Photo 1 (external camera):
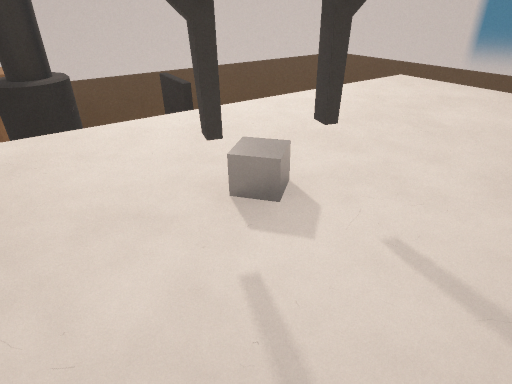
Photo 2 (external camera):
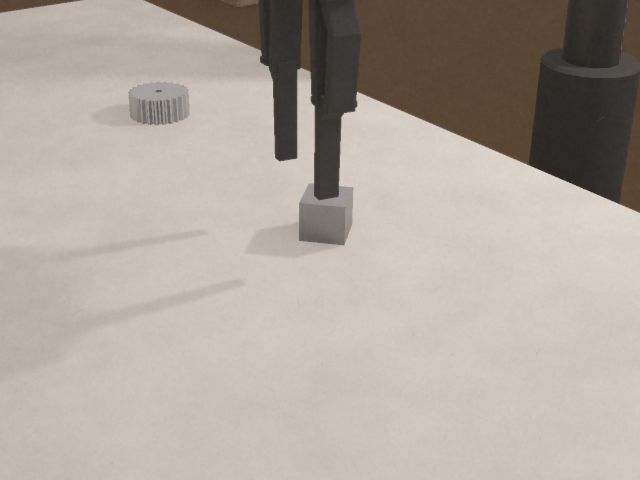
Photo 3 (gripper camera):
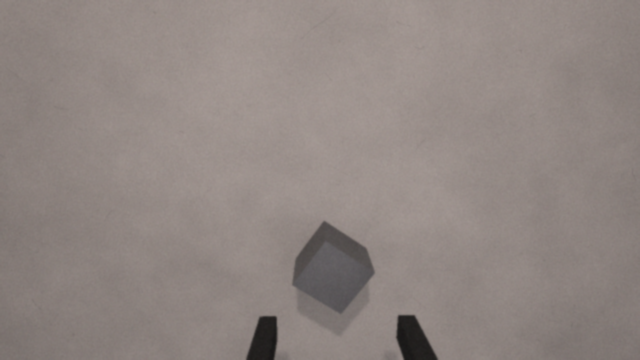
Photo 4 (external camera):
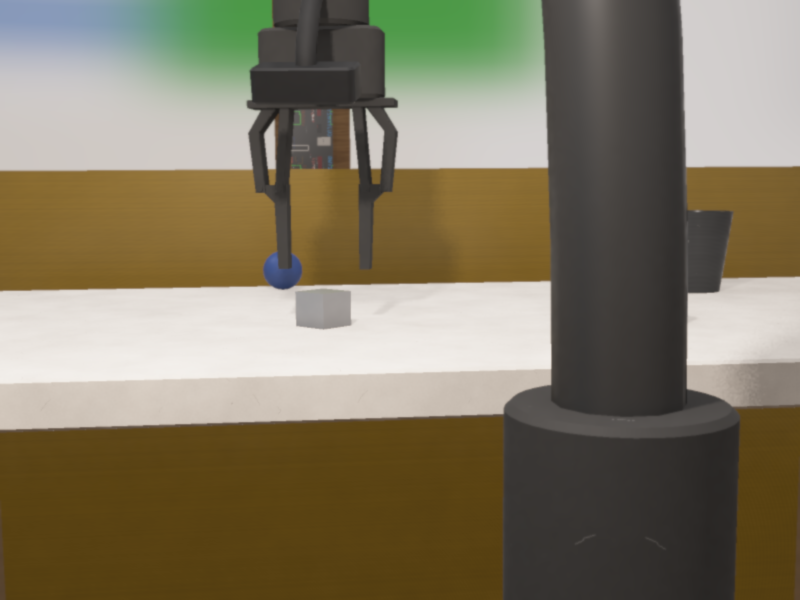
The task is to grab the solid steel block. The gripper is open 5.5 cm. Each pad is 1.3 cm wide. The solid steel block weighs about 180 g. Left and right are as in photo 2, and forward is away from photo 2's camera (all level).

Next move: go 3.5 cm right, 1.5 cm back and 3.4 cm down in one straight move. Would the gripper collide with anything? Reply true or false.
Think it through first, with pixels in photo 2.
Path of the gripper's tip: [305, 176] to [361, 236]
Height above the table: 4.2 cm to 0.9 cm
After 2.4 cm, a finger hits the solid steel block at [306, 188].
Answer: true
